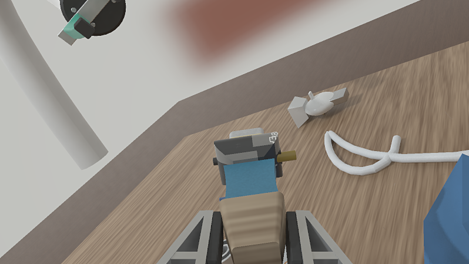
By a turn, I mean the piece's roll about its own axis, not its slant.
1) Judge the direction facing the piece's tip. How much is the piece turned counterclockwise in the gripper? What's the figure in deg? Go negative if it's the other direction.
-8

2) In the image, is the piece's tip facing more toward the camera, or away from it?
Away

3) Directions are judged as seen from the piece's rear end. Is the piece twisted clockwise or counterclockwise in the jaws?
Counterclockwise
